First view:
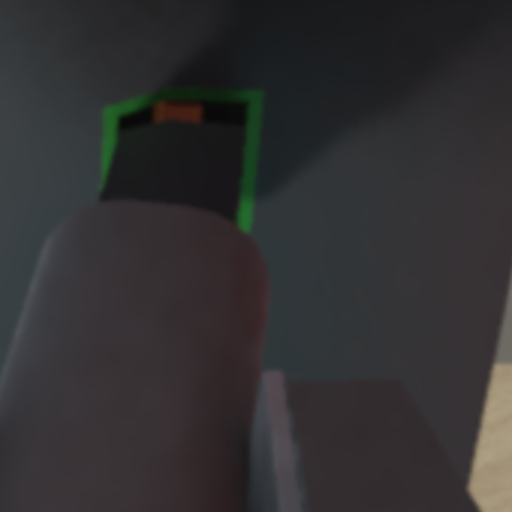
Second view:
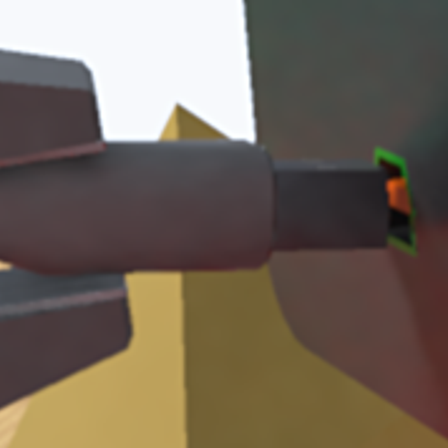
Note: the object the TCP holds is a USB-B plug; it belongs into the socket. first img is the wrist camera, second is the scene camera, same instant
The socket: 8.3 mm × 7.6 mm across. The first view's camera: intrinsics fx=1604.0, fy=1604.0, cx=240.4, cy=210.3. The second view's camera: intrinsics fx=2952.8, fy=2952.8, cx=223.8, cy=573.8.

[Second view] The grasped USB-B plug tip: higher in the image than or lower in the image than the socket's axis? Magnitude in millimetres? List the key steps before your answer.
Tip at (374,202), socket at (393,200)
Gap along the axis ≈ 1.9 mm
Pushed straight in, it lands at (393,199)
Its miss has a component of 0.9 px up in the image
Scale that way ≈ 10.66 px/mm
Offset = 0.9 / 10.66 = 0.1 mm
So: 0.1 mm higher

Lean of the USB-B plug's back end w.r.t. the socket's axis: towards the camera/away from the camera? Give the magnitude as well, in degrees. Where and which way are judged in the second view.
3° towards

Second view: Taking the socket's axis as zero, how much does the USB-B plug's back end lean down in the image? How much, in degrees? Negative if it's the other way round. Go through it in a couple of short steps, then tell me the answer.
Tip at (374,202)
30 mm back along its center line: (70,207)
If it were straight, that would be at (71,254)
The difference has a component of 46.7 px up in the image
At about 11.05 px/mm, that's 46.7 / 11.05 = 4.2 mm
Its back end leans asin(4.2 / 30) = 8° that way, so its tip points down in the image
So: -8
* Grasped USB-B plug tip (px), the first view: (179,178)
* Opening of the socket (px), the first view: (179,160)
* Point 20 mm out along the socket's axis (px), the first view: (196,374)
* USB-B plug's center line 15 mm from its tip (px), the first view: (147,331)
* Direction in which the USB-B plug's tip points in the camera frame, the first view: [0.08, -0.53, 0.85]
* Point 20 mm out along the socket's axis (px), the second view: (193,234)
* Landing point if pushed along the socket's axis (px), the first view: (178,161)

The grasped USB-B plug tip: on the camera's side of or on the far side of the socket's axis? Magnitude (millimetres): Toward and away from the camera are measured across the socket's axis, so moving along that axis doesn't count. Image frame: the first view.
0.1 mm to the far side

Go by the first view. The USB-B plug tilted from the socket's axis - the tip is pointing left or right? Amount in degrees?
8° right

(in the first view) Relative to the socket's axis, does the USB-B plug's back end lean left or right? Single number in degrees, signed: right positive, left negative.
-8
